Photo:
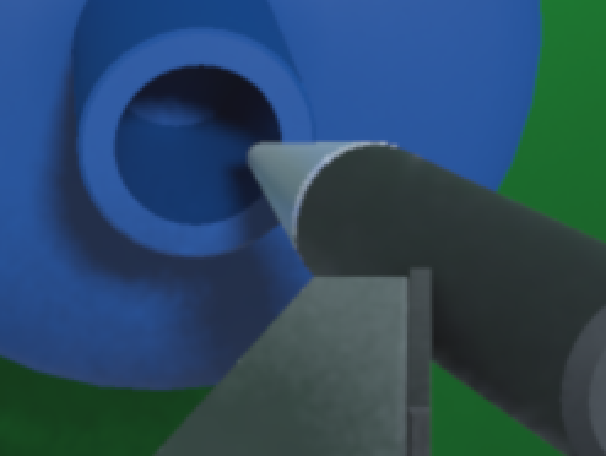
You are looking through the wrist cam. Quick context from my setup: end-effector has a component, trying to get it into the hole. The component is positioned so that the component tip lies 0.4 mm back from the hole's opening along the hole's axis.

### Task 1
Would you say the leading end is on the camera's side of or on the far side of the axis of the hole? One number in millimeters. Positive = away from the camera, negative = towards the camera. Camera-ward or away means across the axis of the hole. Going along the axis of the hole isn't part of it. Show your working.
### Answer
Leading end at x=260, y=157, hole at x=198, y=145
Gap along the axis ≈ 0.4 mm
Pushed straight in, it lands at x=260, y=155
Its miss has a component of 26.6 px away from the camera
Scale that way ≈ 12.51 px/mm
Offset = 26.6 / 12.51 = 2.1 mm
So: 2.1
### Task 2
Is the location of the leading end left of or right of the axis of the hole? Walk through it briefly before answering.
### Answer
Leading end at x=260, y=157, hole at x=198, y=145
Gap along the axis ≈ 0.4 mm
Pushed straight in, it lands at x=260, y=155
Its miss has a component of 56.8 px right
Scale that way ≈ 13.17 px/mm
Offset = 56.8 / 13.17 = 4.3 mm
So: right
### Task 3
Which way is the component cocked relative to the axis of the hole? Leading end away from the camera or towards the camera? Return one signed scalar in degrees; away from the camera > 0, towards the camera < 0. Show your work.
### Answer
Leading end at x=260, y=157
50 mm back along its center line: x=488, y=289
If it were straight, that would be at x=341, y=416
The difference has a component of 72.8 px towards the camera
At about 16.41 px/mm, that's 72.8 / 16.41 = 4.4 mm
Its rear end leans asin(4.4 / 50) = 5° that way, so its leading end points away from the camera
So: 5
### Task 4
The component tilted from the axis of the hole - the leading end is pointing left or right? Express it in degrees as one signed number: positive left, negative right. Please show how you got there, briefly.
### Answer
Leading end at x=260, y=157
50 mm back along its center line: x=488, y=289
If it were straight, that would be at x=341, y=416
The difference has a component of 175.6 px right
At about 17.65 px/mm, that's 175.6 / 17.65 = 9.9 mm
Its rear end leans asin(9.9 / 50) = 11° that way, so its leading end points left
So: 11
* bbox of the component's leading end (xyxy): [247, 143, 273, 170]
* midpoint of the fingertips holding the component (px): x=559, y=334
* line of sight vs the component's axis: 17 deg
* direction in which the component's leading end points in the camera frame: [-0.33, -0.08, 0.94]
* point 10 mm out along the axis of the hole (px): x=207, y=185
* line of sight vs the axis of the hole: 17 deg
